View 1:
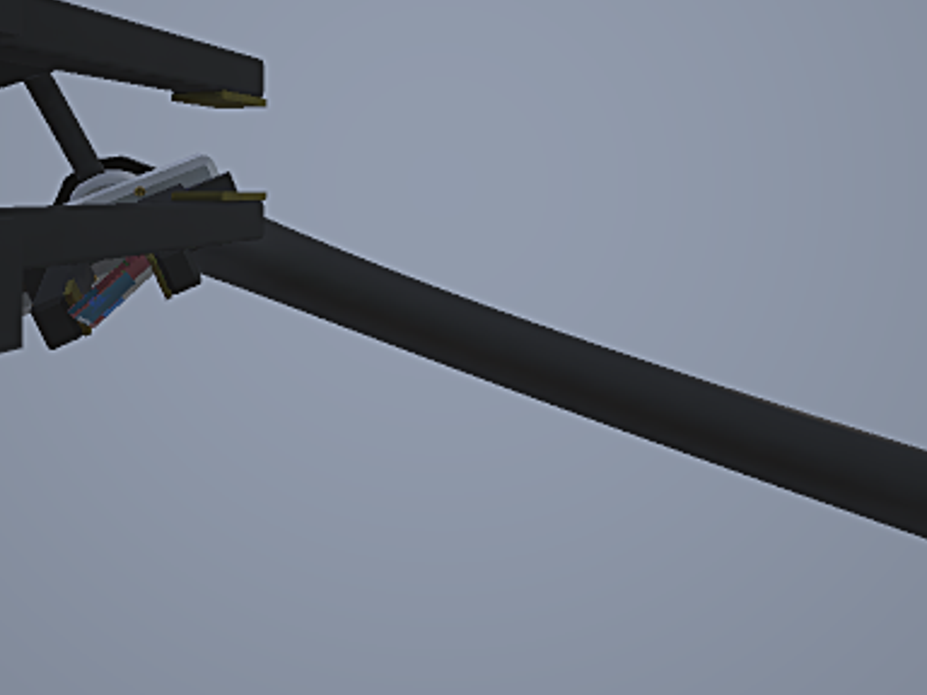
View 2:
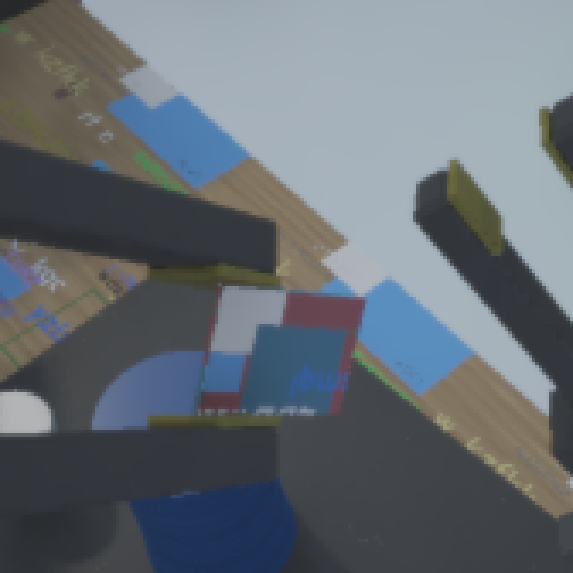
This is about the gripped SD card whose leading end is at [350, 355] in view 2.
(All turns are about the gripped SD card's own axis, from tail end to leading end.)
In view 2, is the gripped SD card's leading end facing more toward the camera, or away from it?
Away
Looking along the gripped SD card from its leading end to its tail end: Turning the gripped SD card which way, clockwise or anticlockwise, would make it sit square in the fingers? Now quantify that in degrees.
Clockwise, 21 degrees
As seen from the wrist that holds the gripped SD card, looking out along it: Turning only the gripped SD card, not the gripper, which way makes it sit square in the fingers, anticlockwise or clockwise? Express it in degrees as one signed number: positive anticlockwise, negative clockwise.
21
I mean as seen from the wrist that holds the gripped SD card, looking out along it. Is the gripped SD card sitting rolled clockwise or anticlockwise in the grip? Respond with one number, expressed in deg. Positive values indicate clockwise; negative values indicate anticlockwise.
21
